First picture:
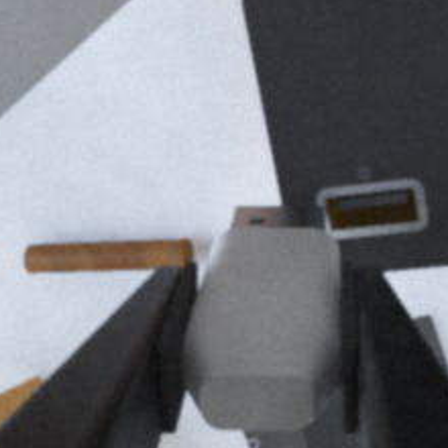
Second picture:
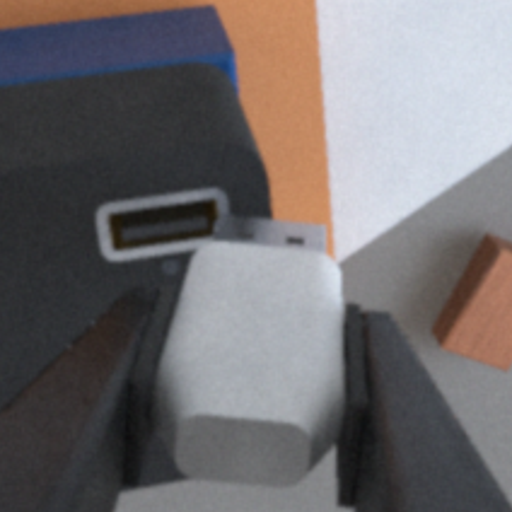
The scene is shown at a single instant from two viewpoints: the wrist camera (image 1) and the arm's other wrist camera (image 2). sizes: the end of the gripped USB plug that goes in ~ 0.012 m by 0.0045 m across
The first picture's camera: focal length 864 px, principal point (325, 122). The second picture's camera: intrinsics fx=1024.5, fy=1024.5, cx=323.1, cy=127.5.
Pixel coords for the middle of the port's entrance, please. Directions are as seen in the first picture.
(371, 209)
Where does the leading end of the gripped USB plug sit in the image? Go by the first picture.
(280, 220)
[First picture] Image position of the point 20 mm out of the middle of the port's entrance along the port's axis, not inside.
(344, 266)
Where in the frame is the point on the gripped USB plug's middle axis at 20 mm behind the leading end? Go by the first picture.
(271, 290)
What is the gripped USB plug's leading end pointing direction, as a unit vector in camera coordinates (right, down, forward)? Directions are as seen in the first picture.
[0.00, -0.28, 0.96]
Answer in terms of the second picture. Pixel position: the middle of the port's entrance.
(164, 224)
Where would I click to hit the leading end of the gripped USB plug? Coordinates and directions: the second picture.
(270, 237)
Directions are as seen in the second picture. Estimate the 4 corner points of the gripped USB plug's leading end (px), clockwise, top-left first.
(218, 213), (326, 224), (321, 261), (215, 250)
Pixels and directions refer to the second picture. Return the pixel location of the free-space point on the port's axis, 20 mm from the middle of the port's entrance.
(176, 314)
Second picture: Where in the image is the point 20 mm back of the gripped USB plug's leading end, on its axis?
(259, 319)
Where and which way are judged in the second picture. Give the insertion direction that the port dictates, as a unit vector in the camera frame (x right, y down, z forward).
[-0.20, -0.34, 0.92]
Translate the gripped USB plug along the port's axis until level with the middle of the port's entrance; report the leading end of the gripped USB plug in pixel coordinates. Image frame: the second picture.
(264, 220)
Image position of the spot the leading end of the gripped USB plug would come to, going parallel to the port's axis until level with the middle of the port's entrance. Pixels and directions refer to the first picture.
(289, 209)
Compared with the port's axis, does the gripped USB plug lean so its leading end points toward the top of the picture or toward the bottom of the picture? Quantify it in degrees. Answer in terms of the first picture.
3° up
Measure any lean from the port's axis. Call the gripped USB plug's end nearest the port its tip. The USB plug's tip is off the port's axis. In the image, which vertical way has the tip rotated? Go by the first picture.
Up
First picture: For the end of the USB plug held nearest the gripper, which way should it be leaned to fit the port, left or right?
left
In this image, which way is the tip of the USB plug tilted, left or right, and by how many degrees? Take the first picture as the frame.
Left, 12 degrees
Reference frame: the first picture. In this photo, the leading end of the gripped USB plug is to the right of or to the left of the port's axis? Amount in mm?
11.4 mm left
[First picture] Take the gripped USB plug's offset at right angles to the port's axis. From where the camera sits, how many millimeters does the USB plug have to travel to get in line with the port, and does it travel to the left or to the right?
11.4 mm, to the right
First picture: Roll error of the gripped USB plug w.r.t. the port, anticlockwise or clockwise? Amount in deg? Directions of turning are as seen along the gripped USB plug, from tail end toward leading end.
11° clockwise
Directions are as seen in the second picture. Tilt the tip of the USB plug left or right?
Left
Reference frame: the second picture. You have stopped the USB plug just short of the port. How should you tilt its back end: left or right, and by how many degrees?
Right, 10°
